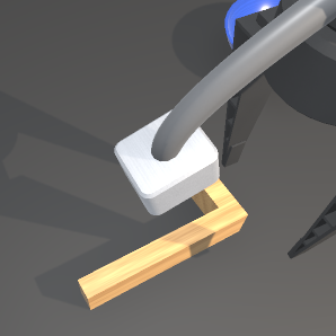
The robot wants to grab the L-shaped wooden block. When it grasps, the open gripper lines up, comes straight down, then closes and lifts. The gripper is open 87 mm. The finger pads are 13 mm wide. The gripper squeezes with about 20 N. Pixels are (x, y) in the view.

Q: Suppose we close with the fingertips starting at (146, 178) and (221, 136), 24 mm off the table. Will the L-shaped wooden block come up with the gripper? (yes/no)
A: yes
